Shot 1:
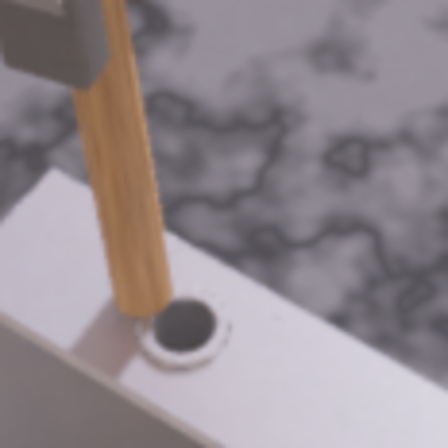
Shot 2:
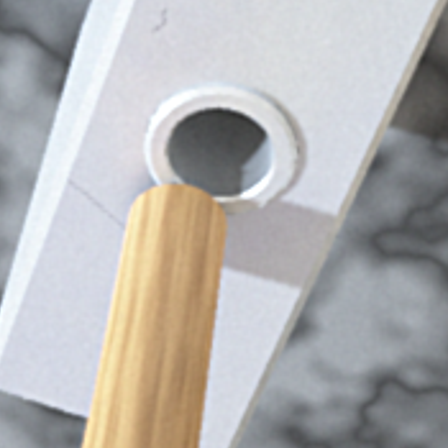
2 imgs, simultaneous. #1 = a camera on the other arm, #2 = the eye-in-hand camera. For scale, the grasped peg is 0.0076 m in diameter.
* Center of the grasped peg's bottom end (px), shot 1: [143, 291]
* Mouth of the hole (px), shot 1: [183, 324]
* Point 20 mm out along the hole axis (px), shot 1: [172, 227]
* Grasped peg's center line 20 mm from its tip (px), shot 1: [124, 192]
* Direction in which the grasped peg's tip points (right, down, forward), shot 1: [0.04, 0.74, 0.67]
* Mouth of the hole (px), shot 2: [220, 154]
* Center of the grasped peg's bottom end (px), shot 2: [177, 224]
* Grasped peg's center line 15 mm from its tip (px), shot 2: [157, 352]
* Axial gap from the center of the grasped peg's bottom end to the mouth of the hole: 0 mm
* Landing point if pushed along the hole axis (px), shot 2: [178, 222]
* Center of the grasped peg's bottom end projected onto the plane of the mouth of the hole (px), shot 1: [143, 292]

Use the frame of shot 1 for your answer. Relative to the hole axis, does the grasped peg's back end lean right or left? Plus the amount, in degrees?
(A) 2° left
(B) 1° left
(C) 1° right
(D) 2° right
A

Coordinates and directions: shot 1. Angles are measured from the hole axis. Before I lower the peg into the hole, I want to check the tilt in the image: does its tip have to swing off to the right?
No

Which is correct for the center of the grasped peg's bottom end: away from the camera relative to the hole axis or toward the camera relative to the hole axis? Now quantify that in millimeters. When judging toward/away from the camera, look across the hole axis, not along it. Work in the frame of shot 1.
Away, 5 mm

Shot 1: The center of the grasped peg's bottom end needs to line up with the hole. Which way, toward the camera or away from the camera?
Toward

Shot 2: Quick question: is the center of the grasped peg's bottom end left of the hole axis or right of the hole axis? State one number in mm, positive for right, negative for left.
-2

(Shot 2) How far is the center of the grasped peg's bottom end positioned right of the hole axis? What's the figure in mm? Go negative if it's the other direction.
-2
